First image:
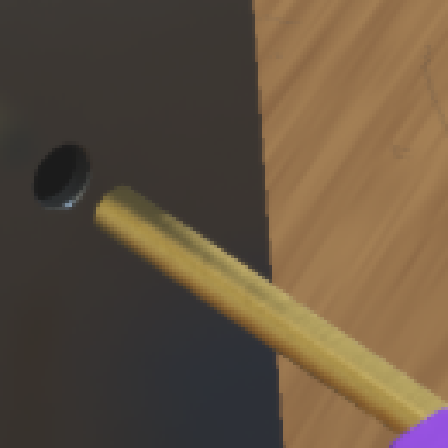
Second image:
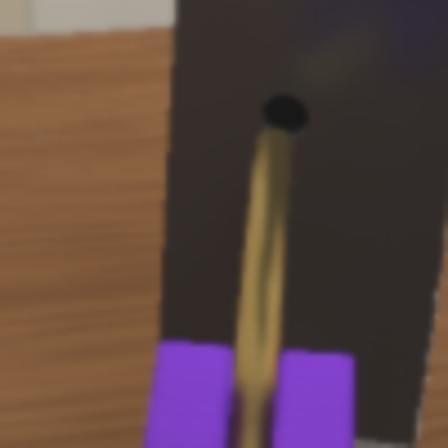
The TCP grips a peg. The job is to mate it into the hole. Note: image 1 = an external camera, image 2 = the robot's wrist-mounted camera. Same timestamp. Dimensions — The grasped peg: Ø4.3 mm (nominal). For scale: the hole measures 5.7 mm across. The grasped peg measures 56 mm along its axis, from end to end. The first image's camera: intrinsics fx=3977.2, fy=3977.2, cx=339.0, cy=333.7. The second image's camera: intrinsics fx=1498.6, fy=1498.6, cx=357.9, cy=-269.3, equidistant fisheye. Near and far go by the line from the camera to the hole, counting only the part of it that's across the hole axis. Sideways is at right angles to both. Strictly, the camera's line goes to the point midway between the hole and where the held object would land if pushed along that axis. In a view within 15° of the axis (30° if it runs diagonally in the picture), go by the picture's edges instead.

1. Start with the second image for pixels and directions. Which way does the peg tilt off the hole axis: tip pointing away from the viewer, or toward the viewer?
Toward
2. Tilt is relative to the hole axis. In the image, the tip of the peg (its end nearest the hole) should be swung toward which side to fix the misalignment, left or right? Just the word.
right
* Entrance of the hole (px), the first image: [63, 176]
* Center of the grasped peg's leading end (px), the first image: [111, 206]
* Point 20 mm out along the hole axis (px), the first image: [210, 269]
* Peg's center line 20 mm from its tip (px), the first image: [288, 327]
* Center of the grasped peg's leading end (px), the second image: [274, 141]
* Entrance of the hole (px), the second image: [284, 117]
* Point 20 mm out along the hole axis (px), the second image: [252, 196]
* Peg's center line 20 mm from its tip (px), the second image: [264, 259]
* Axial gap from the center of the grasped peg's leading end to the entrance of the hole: 6.8 mm
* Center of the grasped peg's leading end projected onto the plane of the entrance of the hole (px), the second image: [284, 116]
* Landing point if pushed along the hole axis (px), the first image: [62, 176]
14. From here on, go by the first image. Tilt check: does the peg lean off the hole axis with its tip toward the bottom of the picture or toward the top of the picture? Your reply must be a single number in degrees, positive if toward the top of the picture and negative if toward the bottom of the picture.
2
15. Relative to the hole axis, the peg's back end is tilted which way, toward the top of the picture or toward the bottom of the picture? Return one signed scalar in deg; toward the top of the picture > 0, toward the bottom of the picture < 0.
-2
